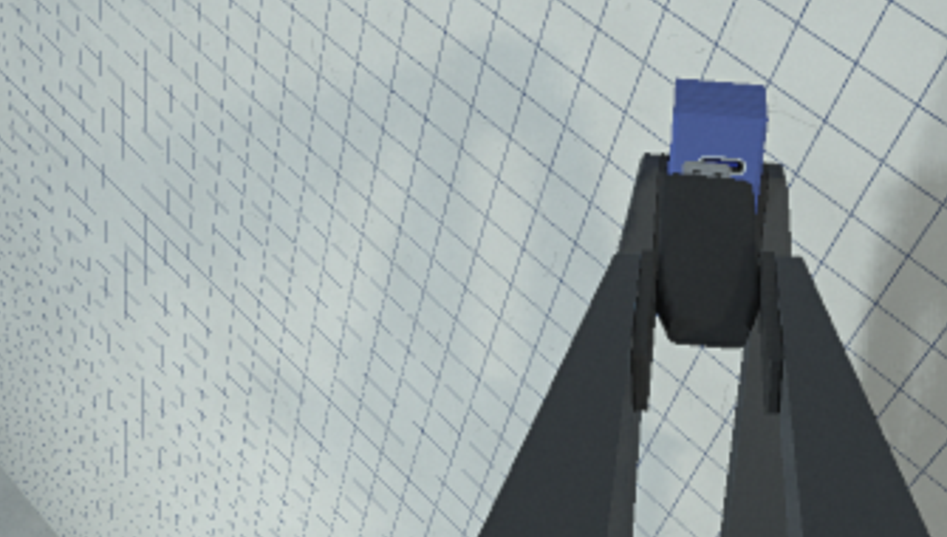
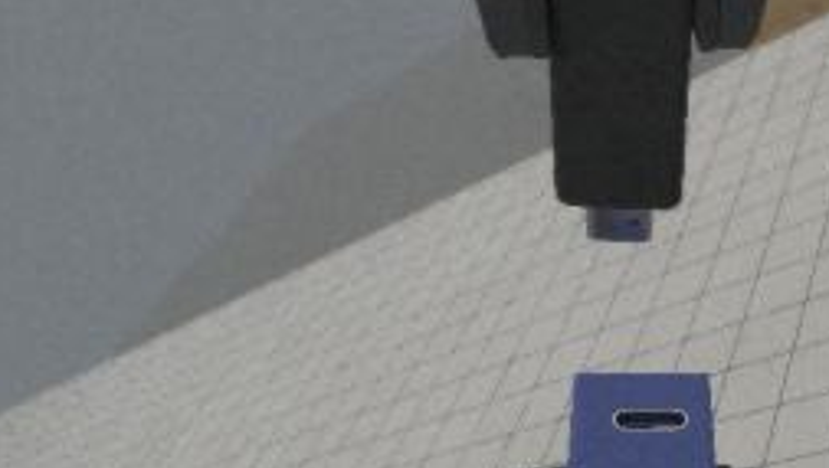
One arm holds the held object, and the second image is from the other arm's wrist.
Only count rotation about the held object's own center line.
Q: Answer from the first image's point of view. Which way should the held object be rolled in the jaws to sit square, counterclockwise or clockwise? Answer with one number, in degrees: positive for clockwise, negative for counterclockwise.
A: -7.3
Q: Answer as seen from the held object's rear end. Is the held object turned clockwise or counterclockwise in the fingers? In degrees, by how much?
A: 7.3° clockwise
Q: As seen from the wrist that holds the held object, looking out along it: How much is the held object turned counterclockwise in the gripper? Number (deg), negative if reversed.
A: -7.3
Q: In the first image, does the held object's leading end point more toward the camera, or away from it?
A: away
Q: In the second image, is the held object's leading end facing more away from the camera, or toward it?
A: away
